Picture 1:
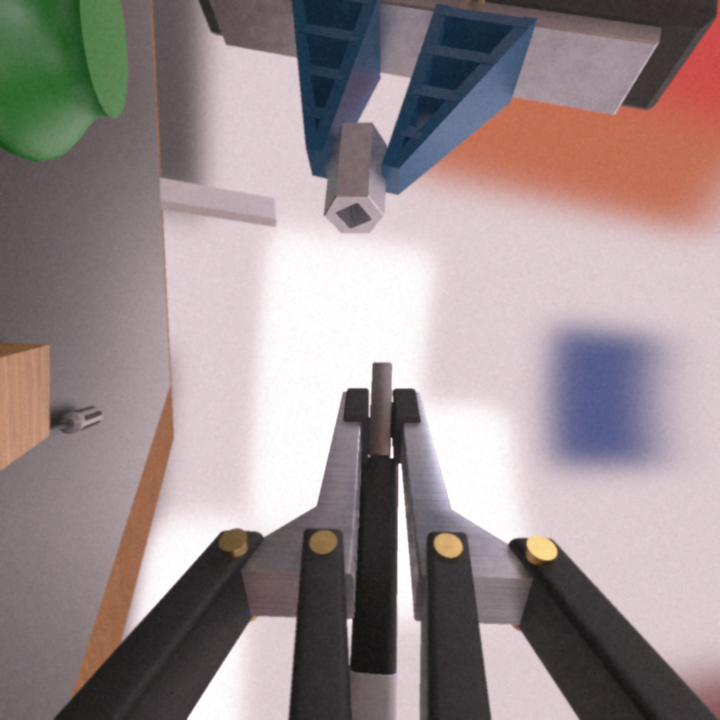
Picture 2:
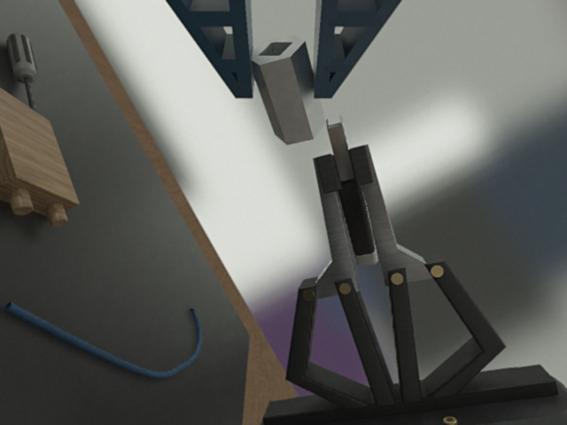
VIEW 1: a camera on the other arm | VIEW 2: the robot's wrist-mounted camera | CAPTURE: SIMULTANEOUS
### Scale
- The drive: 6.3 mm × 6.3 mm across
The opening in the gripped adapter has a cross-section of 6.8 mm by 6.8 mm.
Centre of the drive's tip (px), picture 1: [382, 364]
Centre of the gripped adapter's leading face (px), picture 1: [353, 216]
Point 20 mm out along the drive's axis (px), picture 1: [384, 308]
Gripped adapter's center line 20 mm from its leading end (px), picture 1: [358, 157]
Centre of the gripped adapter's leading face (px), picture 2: [300, 129]
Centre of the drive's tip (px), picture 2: [334, 120]
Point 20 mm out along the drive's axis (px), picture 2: [322, 73]
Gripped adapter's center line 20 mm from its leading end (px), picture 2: [280, 65]
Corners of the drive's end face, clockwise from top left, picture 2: [326, 118], [340, 115], [341, 122], [327, 125]
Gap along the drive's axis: 24 mm
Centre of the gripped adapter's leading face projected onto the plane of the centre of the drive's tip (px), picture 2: [318, 189]
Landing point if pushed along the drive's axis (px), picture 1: [347, 300]
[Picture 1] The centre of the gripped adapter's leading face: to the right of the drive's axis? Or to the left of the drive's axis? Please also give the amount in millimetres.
Left, 10 mm
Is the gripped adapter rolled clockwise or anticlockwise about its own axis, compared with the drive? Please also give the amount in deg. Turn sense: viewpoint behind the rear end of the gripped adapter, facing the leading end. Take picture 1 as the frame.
Clockwise, 30°
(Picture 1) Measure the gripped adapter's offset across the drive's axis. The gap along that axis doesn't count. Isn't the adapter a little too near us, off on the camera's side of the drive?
Yes
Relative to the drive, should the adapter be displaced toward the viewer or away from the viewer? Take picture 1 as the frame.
Away from the viewer
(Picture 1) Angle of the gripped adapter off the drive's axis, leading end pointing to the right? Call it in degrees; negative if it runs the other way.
0
